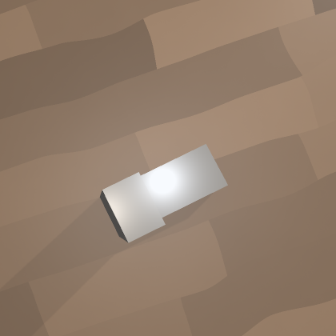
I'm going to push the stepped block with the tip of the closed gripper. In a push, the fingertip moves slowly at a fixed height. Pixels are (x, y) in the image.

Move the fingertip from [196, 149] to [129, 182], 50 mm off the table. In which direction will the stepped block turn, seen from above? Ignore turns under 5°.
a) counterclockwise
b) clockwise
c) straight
a
